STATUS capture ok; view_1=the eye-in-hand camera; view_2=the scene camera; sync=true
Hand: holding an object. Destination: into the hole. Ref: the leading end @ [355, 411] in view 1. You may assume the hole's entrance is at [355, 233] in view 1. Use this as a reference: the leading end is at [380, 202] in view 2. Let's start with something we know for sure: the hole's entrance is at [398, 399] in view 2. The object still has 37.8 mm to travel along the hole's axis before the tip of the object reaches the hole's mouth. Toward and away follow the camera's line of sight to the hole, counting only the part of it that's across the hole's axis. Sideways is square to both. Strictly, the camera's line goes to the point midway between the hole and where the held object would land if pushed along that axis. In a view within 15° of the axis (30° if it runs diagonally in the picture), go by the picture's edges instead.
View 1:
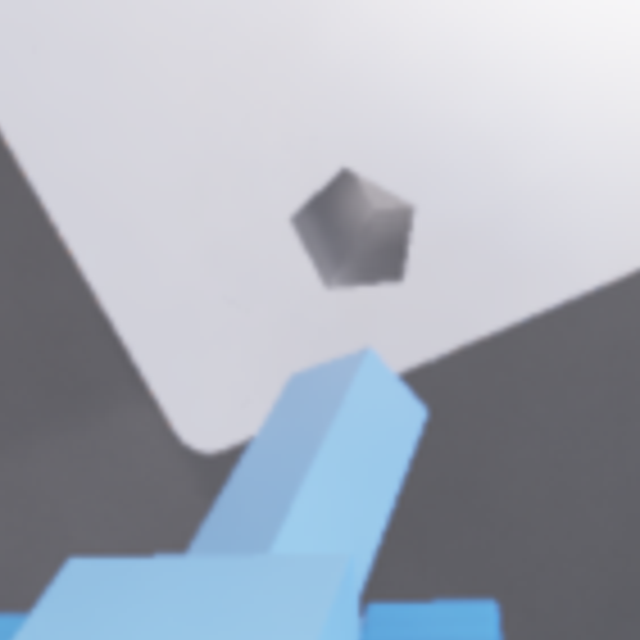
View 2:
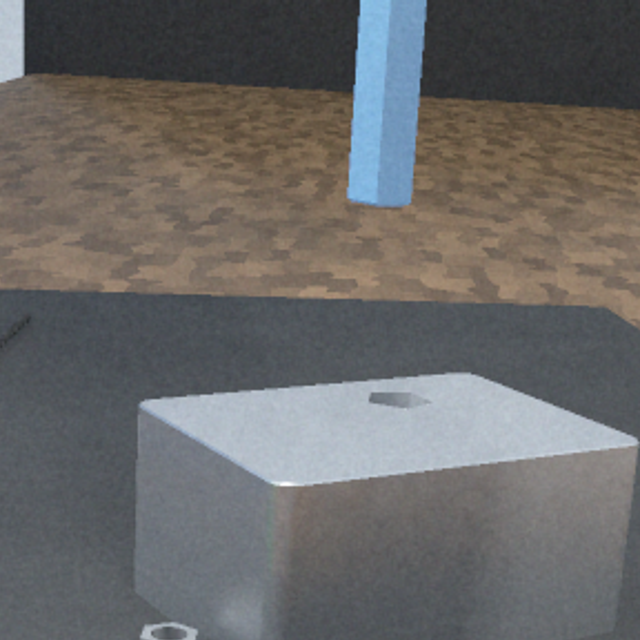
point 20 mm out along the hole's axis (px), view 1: [323, 286]
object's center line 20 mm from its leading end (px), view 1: [317, 493]
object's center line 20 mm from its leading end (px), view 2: [387, 96]
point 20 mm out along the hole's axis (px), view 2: [406, 300]
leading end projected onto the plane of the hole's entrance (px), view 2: [366, 390]
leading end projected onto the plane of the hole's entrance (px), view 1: [410, 293]
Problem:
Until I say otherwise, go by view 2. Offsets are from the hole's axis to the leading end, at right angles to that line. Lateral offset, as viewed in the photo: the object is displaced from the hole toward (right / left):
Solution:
Left
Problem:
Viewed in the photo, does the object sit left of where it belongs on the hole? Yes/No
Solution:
Yes
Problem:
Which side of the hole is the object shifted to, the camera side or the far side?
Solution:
The far side, 5.4 mm.
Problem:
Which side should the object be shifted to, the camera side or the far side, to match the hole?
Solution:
The camera side, 5.4 mm.
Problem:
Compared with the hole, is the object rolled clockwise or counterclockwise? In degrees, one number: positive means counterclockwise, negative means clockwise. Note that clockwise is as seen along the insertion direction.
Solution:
-22.4
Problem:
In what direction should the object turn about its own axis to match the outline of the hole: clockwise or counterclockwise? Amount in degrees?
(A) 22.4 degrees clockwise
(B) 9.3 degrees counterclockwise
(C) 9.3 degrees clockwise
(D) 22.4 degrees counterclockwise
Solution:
D
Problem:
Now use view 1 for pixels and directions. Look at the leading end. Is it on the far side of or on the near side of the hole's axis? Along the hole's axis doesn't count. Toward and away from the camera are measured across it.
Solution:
far side
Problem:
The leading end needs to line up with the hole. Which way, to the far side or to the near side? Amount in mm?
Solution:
2.8 mm to the near side
